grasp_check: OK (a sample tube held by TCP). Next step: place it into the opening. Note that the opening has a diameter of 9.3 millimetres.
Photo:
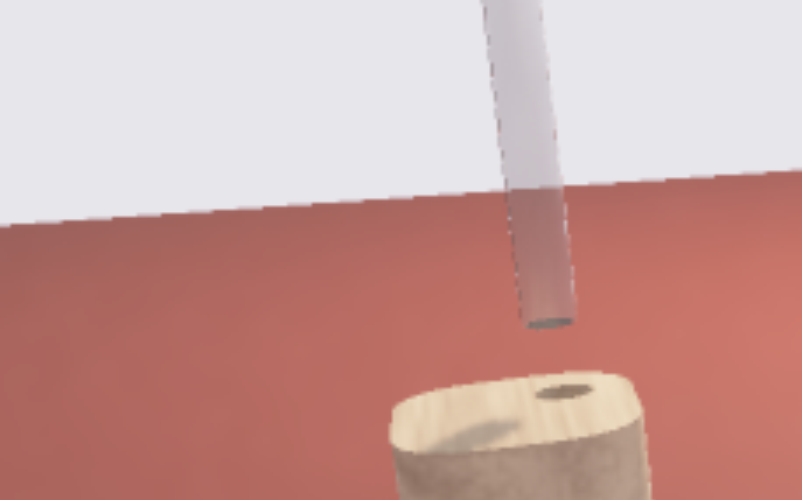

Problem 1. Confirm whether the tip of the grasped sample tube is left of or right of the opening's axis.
Left
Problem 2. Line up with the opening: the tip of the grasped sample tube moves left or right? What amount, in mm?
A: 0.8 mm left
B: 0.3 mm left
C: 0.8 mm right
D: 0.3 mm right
C
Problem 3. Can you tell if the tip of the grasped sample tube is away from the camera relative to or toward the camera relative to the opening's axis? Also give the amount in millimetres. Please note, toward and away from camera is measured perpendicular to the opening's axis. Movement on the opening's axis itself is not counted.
Hard to tell from this view: probably between 7.0 mm toward and 3.0 mm away. A closer look or another angle would help.
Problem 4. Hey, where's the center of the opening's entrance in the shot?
(563, 392)
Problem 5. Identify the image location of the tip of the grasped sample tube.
(549, 323)
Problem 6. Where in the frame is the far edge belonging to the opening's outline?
(562, 385)
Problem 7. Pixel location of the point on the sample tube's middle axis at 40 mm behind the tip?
(518, 55)
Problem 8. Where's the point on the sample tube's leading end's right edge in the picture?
(575, 320)
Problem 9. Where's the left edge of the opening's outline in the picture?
(533, 395)
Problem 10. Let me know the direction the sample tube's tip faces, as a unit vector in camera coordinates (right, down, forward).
[0.10, 0.95, 0.30]
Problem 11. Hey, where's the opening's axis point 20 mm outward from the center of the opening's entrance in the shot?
(548, 262)
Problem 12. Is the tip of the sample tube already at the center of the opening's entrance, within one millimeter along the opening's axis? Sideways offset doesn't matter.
No
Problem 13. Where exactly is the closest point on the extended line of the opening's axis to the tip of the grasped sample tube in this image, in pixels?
(555, 322)
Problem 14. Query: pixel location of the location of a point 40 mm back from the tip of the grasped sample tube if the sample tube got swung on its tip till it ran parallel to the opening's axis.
(518, 55)
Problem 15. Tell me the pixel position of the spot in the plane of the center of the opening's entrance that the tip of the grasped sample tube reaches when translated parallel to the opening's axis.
(558, 393)
